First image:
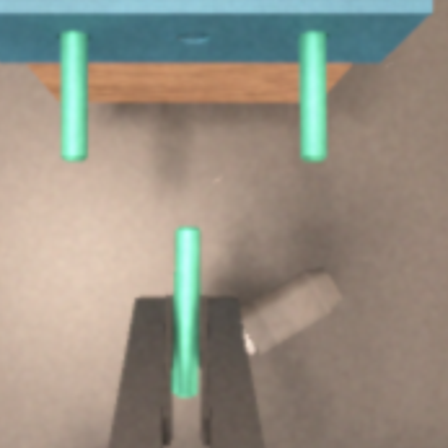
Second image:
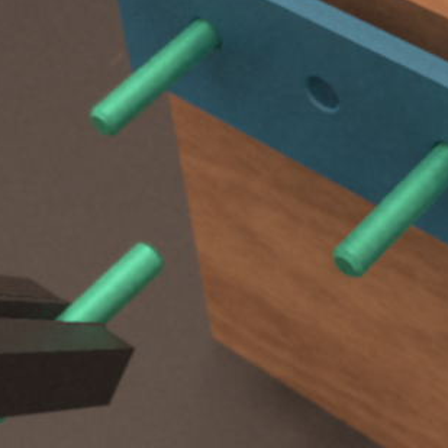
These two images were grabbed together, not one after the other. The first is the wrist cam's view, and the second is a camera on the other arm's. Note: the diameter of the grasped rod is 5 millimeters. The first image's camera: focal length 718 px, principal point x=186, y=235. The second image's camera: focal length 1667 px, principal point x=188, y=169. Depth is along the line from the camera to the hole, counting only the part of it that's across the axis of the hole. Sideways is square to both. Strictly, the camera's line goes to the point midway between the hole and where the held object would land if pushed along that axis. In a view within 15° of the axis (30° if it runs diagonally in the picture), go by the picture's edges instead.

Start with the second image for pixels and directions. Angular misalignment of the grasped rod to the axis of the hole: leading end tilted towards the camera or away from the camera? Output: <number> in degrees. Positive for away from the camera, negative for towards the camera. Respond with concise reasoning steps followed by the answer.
If it were straight, the grasped rod would be seen about 66° from end-on
It's seen about 68° from end-on
Its rear end leans 68 - 66 = 2° away from the camera, so its leading end points towards the camera
=> -2
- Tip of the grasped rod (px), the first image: x=188, y=226
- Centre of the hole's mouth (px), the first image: x=193, y=37
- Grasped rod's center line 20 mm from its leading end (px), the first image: x=186, y=330
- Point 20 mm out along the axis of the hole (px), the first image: x=193, y=142
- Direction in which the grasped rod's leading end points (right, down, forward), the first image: [0.02, -1.00, 0.00]
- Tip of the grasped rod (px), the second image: x=153, y=254
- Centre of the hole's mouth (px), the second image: x=321, y=94
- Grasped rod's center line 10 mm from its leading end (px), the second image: x=103, y=301
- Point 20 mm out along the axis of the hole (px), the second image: x=232, y=177
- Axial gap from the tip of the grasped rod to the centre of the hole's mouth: 35.8 mm
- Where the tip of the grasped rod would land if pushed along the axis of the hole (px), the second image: x=316, y=101
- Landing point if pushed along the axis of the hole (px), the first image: x=188, y=40
